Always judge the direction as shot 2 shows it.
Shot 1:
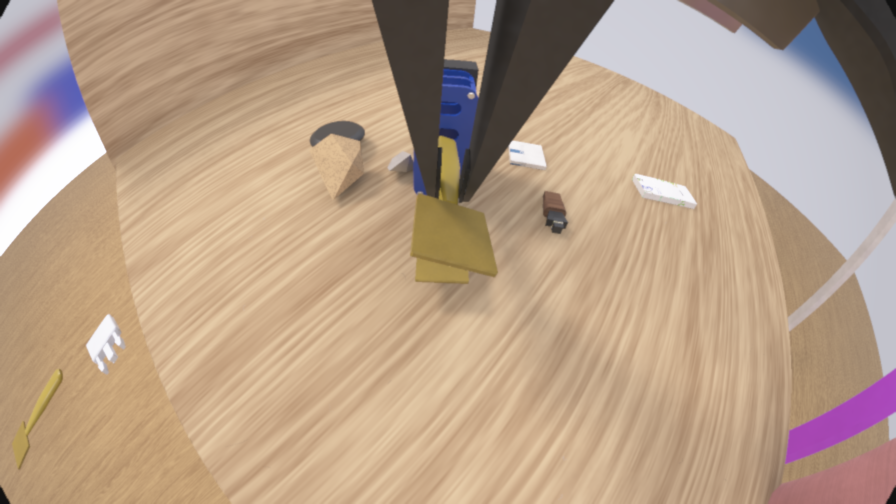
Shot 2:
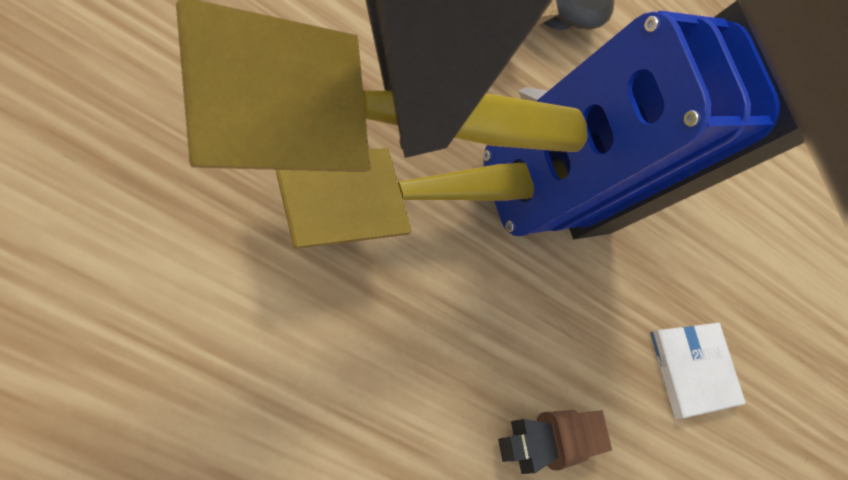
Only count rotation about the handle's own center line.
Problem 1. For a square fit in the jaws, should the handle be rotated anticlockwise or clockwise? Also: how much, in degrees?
16° anticlockwise

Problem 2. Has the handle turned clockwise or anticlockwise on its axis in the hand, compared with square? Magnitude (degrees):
16° clockwise
